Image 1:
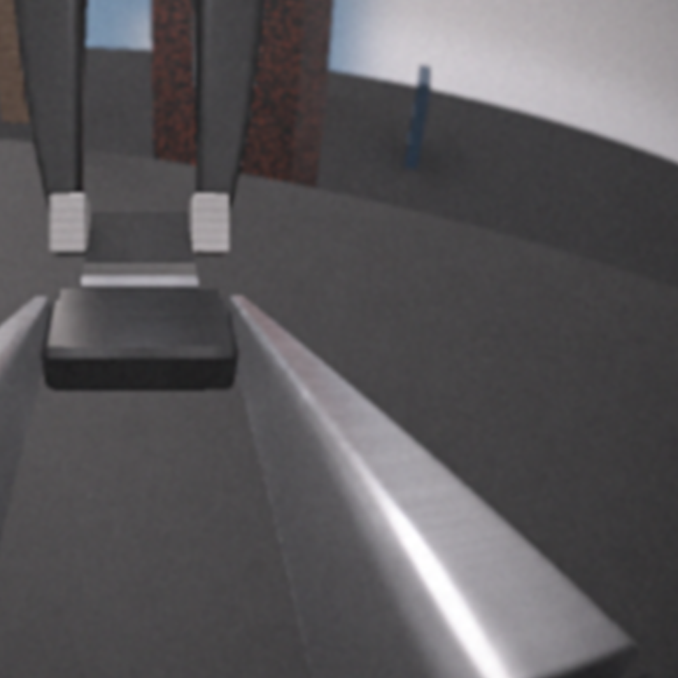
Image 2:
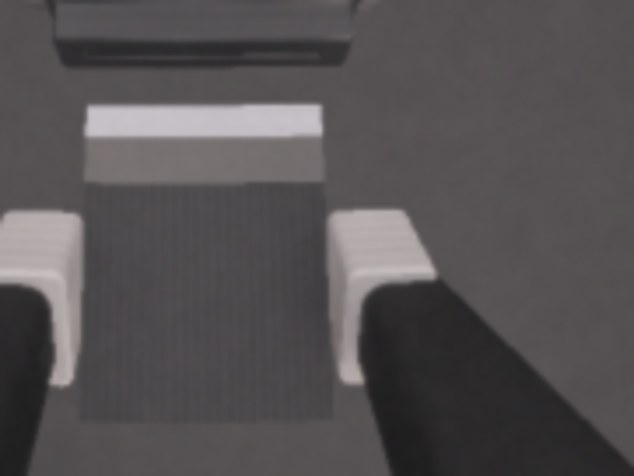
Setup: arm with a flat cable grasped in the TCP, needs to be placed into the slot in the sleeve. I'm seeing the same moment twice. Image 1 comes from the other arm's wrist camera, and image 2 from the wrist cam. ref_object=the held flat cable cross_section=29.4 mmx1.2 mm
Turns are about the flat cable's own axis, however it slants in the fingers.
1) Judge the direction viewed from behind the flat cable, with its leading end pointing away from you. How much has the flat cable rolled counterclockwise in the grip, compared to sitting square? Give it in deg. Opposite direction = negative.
0.0
